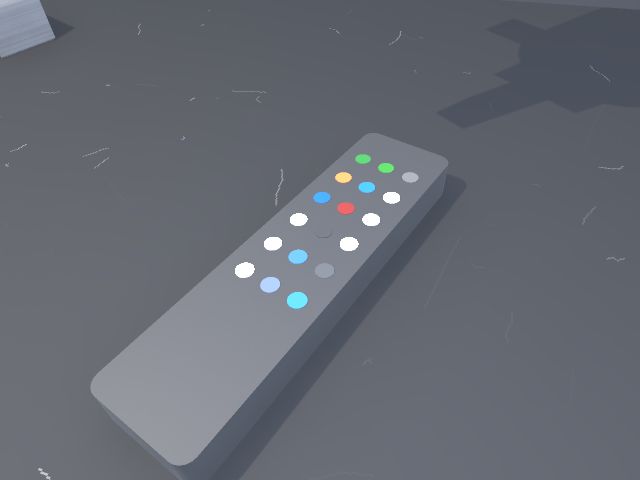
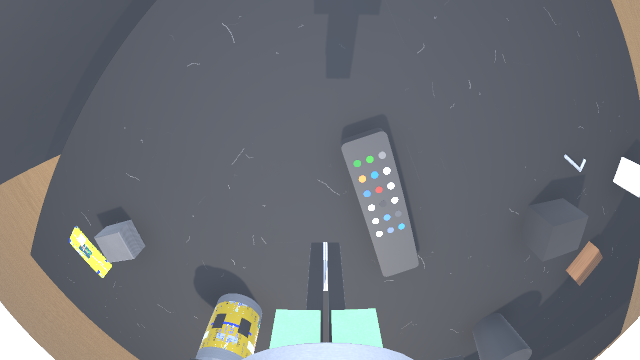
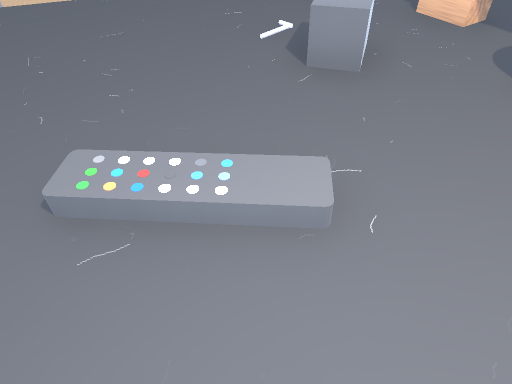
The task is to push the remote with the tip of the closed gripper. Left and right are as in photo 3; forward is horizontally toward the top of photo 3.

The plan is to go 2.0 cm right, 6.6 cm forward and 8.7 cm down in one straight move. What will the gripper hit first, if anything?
Nothing
